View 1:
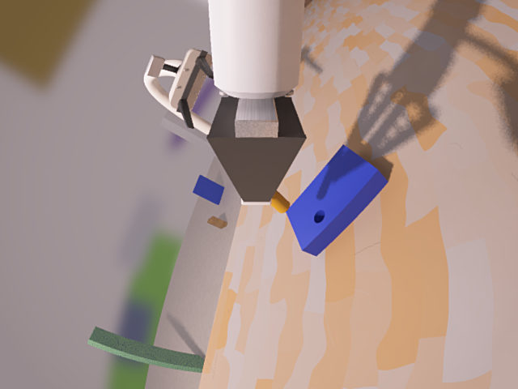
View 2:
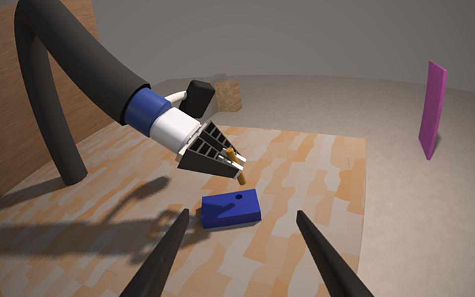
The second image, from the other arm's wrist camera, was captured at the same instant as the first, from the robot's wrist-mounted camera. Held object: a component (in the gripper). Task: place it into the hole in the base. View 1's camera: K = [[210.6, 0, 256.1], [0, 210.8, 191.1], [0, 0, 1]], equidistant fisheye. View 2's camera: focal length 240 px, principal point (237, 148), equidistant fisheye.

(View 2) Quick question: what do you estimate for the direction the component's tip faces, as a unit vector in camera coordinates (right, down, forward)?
[0.31, 0.79, 0.53]
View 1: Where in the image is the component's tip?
(285, 208)
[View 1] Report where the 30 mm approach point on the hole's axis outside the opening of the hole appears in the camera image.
(290, 199)
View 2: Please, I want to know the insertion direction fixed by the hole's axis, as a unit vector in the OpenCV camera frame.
[0.13, 0.87, 0.48]
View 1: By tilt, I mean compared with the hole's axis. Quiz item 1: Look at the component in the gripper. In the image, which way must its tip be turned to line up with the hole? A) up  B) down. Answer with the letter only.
A
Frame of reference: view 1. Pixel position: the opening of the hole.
(319, 216)
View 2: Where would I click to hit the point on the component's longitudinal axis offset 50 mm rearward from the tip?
(230, 154)
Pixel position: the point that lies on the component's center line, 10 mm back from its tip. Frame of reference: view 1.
(276, 199)
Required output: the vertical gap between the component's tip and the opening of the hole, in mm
26 mm
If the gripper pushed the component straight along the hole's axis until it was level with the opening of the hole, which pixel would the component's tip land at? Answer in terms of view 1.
(309, 221)
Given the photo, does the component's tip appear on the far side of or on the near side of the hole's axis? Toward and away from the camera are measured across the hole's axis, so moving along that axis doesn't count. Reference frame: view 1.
far side
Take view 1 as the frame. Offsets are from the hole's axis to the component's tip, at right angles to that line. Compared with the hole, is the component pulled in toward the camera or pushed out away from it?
Pushed out
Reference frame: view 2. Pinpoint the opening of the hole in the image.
(238, 196)
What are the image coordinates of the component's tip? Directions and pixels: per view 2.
(243, 183)
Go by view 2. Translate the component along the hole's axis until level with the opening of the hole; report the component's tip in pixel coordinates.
(245, 197)
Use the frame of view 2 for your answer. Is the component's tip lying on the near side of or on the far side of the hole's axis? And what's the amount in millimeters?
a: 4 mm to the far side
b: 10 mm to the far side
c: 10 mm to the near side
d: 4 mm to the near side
d
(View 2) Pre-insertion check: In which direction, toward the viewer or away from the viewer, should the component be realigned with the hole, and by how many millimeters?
Away from the viewer, 4 mm
